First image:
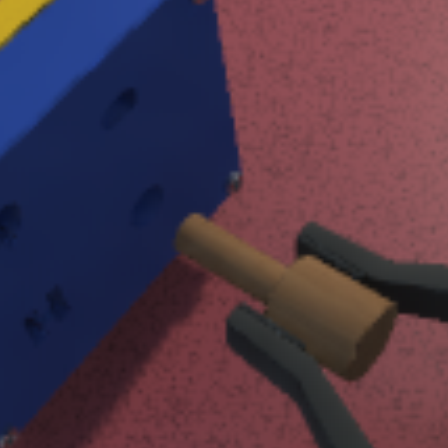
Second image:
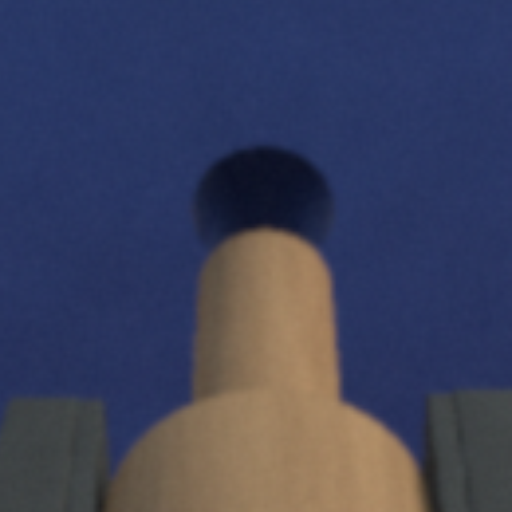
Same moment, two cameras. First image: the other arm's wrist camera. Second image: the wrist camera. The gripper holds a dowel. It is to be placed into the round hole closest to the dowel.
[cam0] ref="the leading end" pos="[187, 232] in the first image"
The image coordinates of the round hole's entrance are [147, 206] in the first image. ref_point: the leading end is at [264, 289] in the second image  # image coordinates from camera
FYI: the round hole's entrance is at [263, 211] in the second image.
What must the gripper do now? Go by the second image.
It's lined up and straight, so push it straight in.
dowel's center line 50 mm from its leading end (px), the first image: [364, 338]
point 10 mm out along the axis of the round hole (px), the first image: [179, 226]
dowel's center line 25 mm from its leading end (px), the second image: [267, 481]
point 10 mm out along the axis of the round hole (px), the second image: [264, 269]
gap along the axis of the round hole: 12.5 mm
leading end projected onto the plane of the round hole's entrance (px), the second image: [262, 215]
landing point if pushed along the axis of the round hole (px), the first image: [147, 208]
